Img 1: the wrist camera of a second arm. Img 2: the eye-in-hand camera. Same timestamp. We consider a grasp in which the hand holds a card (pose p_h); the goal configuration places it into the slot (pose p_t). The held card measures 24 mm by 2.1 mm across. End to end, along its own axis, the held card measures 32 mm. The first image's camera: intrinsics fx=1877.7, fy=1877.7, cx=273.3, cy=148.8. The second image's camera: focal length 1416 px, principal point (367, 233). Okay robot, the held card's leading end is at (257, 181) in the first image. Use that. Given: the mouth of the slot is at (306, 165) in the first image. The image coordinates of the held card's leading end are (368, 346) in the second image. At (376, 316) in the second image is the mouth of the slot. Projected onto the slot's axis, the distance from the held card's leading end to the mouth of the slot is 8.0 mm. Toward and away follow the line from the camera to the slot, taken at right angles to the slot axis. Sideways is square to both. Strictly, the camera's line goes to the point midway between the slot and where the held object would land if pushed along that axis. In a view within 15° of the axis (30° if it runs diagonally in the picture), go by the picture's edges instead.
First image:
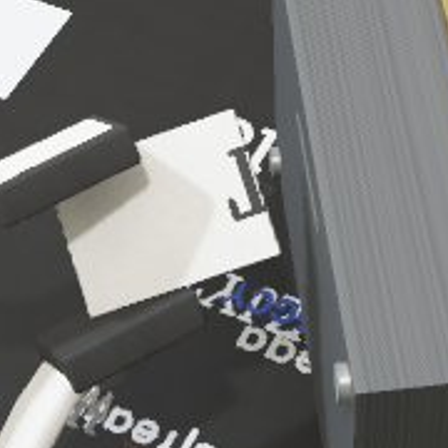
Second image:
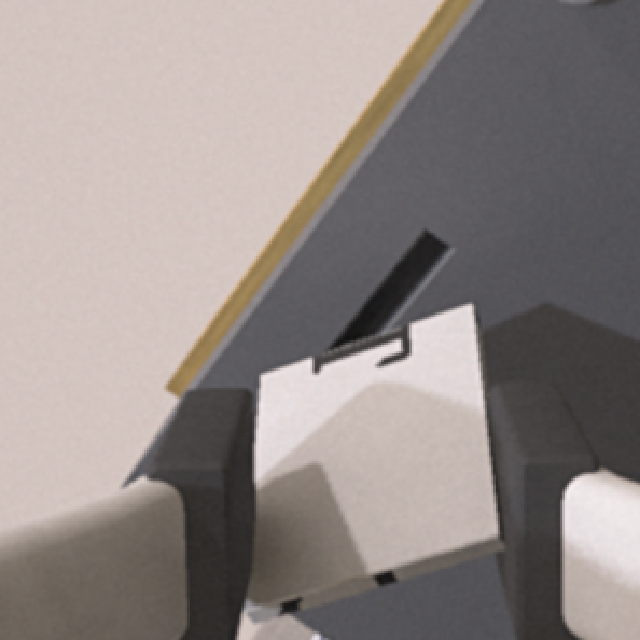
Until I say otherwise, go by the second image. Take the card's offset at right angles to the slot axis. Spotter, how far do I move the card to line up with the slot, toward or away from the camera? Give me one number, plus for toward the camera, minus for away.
-1.8 mm
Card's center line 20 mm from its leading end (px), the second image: (370, 482)
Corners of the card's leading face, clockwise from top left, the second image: (261, 374), (472, 302), (479, 317), (269, 387)
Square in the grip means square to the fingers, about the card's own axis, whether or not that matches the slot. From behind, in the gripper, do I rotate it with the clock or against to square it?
with
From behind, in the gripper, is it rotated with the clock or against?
against
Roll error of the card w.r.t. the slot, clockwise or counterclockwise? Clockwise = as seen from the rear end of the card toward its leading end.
Clockwise
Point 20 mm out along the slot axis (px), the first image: (180, 178)
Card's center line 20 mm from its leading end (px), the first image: (139, 221)
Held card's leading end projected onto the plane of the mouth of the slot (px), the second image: (387, 307)
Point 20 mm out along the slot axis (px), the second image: (324, 421)
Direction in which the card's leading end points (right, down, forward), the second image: [-0.01, -0.57, 0.82]
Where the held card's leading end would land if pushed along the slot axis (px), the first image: (307, 175)
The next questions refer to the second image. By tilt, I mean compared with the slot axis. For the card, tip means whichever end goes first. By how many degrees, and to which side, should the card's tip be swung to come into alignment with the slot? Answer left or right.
17 degrees, right
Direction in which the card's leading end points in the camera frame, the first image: [0.94, -0.32, -0.12]
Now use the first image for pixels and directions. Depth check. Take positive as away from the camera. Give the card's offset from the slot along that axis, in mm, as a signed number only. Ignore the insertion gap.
-1.0
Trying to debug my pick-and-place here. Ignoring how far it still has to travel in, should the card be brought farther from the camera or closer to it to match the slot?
Farther
